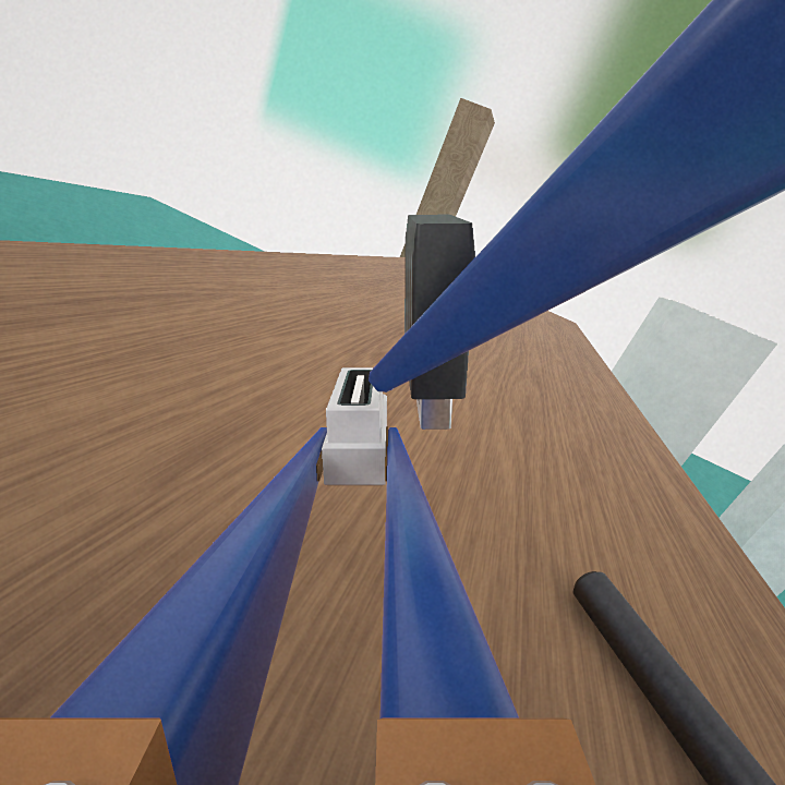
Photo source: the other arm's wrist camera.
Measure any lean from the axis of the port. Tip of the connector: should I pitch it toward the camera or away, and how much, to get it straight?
Toward, 5°
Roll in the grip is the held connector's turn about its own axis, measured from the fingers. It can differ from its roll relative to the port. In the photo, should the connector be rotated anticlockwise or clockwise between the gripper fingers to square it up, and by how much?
It should be rotated 22° clockwise between the fingers.
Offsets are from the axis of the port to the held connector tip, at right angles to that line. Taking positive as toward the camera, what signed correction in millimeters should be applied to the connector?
-17.3 mm
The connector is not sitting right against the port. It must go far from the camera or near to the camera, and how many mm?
Far from the camera, by 17.3 mm.
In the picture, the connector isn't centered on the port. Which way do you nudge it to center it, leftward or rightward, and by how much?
Leftward, 21.0 mm
